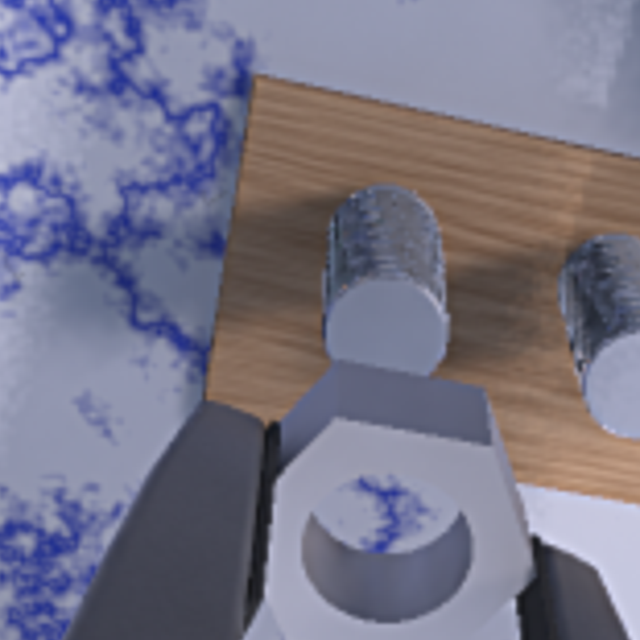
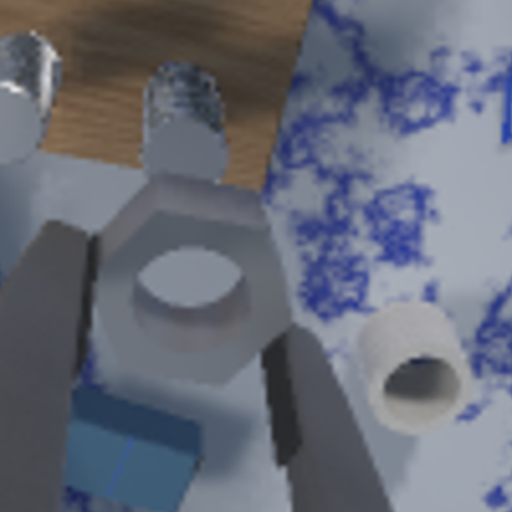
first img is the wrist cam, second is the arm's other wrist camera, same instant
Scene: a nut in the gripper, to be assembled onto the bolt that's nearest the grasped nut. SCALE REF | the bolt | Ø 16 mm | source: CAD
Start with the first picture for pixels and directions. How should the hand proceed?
It's lined up and straight, so push it straight on.
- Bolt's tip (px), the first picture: [385, 335]
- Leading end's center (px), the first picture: [386, 484]
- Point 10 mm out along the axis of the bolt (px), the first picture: [385, 368]
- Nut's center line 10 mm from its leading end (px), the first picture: [387, 532]
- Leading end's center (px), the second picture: [189, 257]
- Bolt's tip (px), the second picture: [184, 158]
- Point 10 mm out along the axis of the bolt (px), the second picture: [185, 180]
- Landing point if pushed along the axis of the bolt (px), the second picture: [184, 159]
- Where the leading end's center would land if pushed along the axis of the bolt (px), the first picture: [385, 334]
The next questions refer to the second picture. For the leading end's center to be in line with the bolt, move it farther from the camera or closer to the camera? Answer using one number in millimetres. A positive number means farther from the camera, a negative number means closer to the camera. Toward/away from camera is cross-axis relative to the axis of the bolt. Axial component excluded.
0
